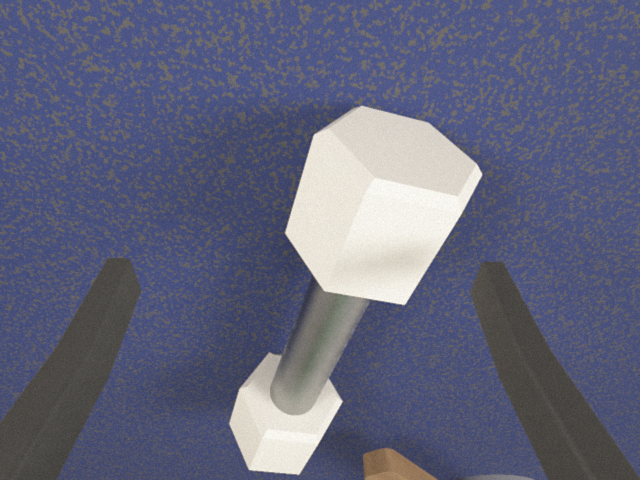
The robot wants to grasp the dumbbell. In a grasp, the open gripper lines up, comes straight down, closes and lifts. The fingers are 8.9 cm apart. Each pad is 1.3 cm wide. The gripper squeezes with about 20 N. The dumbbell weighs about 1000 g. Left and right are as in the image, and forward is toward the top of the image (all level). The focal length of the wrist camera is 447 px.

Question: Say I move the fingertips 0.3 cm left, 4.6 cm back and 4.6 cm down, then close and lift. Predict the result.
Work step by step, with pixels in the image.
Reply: Open fingertips: [192, 268] and [410, 270]
Their height above the table: 1.0 cm
Way in: clear.
The fingers overlap it by 2.5 cm from their tips.
Width at the pads: 2.5 cm
Once gripped, the pads press on it about 5° from head-on.
Weight: about 1000 g
Center of mass: [319, 334], 2.7 cm horizontally from the middle of where it's gripped
That's more twist than the pads can resist.
Answer: It swings in the fingers, since they grip too far from its center of mass.

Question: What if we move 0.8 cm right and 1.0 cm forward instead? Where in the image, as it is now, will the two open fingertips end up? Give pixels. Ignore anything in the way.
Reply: [156, 248] and [514, 251]

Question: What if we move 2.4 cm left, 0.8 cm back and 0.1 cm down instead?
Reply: [57, 292] and [381, 294]
